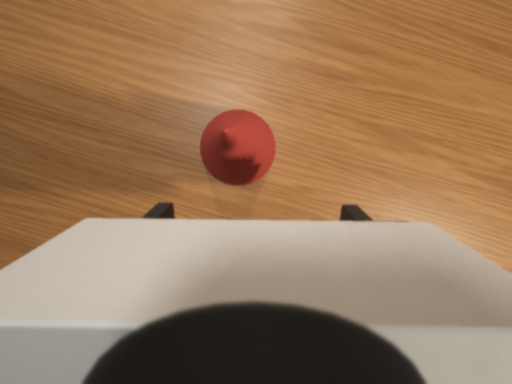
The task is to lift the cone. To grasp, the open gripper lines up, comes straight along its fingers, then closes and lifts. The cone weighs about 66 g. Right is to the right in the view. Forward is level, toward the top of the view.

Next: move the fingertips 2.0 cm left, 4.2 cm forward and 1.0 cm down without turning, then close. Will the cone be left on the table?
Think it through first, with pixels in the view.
Open fingertips: (147, 145) and (301, 146)
Their height above the table: 5.3 cm
Way in: clear.
The fingers overlap it by 1.5 cm from their tips.
Width at the pads: 1.4 cm
Once gripped, the pads press on it about 25° from head-on.
Weight: about 66 g
Center of mass: (235, 144)
The pads can hold that.
Answer: No.

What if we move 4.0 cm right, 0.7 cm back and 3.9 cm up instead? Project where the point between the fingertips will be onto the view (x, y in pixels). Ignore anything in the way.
(356, 254)

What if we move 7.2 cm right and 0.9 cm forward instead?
(385, 203)

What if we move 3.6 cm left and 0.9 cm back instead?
(193, 235)

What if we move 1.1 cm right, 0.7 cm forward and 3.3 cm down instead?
(273, 200)
